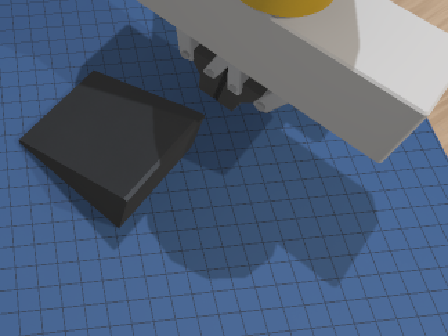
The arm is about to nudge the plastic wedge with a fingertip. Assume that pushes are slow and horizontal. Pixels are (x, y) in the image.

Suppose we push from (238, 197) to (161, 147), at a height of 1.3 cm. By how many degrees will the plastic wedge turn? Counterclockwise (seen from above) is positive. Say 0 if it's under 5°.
16

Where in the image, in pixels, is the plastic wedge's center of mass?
(121, 145)

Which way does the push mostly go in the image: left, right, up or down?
left
